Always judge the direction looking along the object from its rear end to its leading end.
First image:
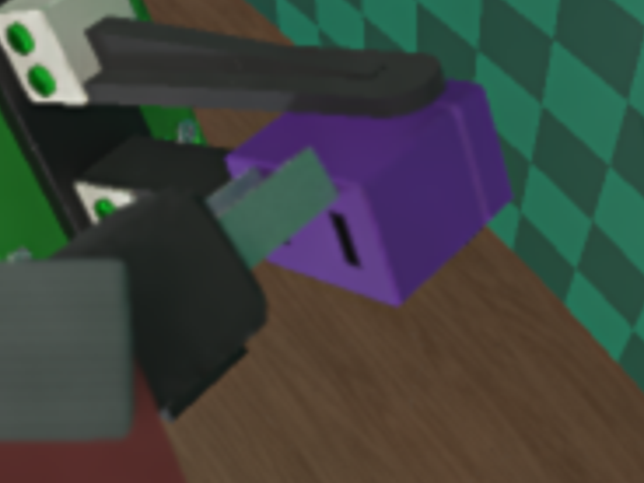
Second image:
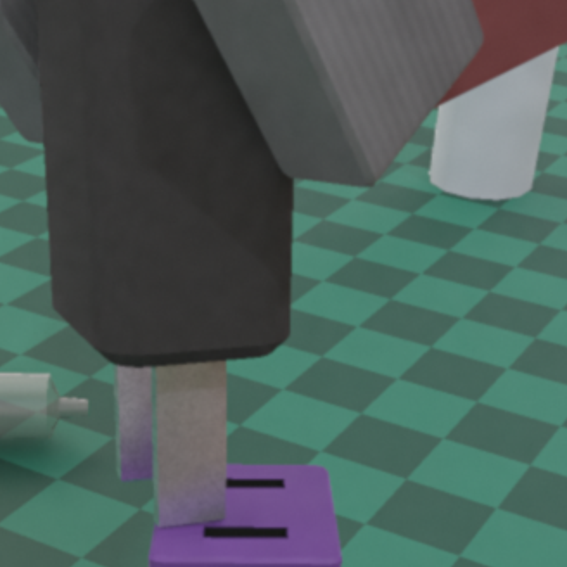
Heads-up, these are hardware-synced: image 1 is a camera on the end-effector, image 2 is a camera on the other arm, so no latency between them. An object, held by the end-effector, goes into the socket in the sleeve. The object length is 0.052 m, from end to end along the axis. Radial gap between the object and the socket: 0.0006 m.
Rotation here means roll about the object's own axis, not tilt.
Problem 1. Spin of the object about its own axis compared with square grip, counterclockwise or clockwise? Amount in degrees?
clockwise, 24.3°
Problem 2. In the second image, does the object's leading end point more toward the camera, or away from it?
away
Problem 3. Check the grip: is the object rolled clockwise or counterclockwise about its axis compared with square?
clockwise
